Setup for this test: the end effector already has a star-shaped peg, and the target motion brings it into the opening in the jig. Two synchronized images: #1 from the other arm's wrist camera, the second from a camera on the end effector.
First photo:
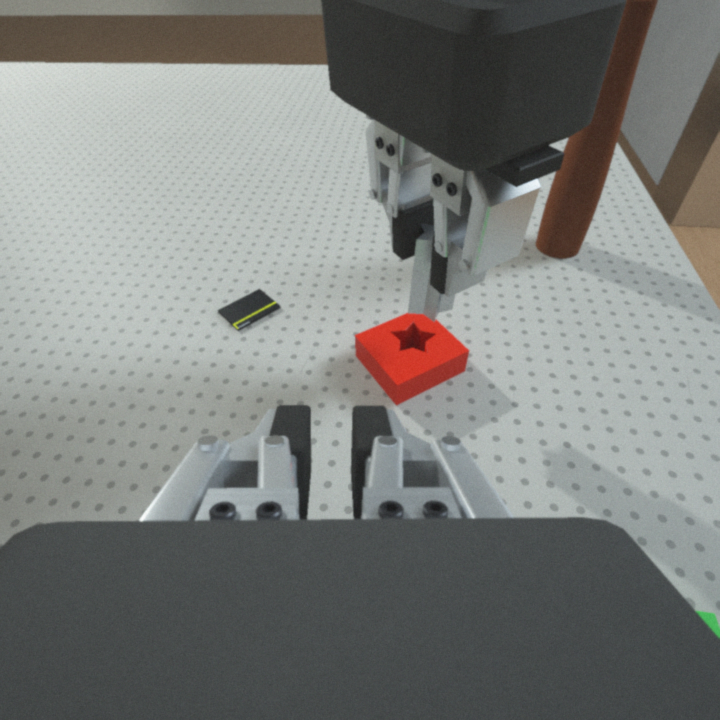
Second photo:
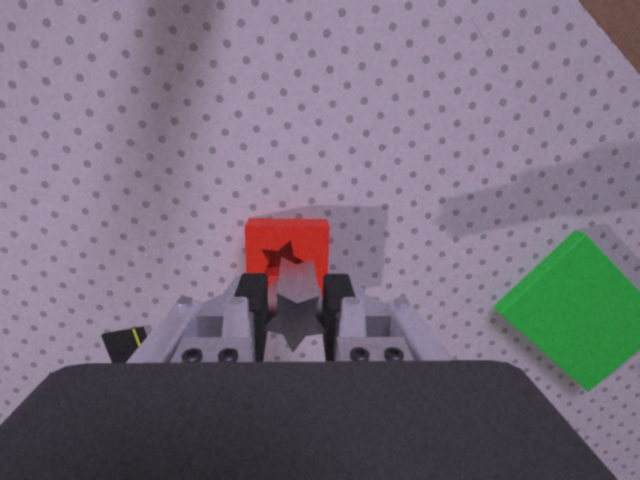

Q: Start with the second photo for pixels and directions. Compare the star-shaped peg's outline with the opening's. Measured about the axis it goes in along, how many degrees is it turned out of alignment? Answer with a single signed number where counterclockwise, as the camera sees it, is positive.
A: -22 degrees
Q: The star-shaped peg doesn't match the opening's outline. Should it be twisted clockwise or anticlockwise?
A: anticlockwise
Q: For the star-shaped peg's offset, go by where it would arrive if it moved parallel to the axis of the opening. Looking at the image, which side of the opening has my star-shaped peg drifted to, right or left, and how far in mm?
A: Right, 6.5 mm
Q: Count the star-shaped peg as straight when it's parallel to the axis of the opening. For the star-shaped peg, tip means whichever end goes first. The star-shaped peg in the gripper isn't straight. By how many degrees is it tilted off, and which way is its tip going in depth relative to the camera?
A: 3°, tip away from the camera
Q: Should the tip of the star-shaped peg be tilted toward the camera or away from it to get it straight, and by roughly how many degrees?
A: Toward the camera, 3°
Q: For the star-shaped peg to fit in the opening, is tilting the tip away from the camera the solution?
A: No
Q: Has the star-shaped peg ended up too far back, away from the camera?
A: No
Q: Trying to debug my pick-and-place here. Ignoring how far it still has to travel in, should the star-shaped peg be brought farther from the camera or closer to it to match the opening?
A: Farther
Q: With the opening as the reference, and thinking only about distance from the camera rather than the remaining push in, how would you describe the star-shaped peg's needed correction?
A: Further from the camera
